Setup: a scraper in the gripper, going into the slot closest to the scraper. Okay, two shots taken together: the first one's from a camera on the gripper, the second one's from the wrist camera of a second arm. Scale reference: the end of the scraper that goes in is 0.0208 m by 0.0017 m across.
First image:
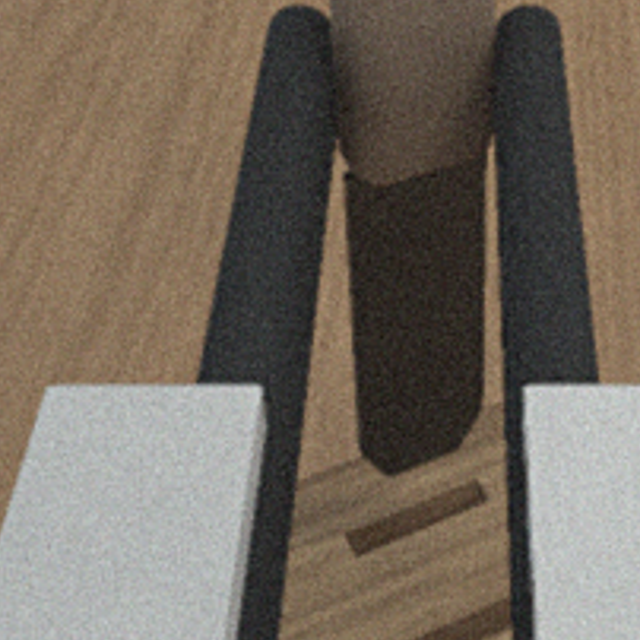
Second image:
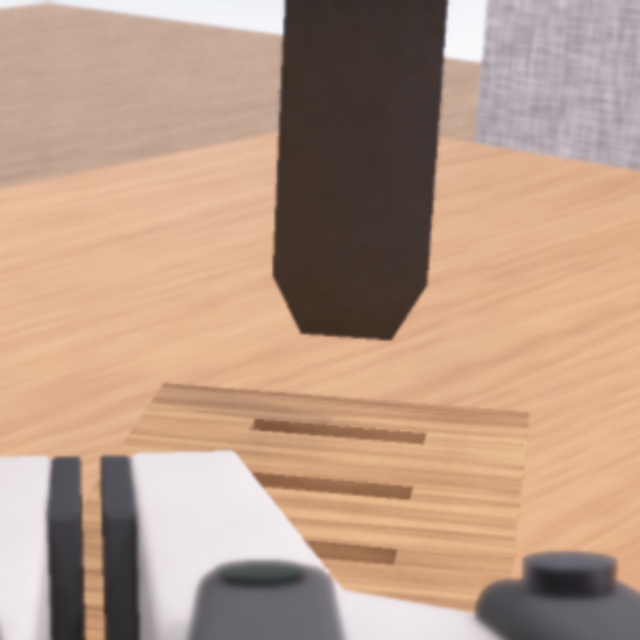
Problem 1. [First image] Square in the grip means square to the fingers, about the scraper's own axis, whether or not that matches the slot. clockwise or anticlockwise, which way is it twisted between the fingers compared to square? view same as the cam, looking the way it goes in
anticlockwise
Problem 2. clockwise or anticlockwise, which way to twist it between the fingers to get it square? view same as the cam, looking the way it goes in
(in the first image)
clockwise
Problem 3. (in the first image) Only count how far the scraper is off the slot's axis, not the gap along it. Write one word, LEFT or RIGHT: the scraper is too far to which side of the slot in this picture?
RIGHT
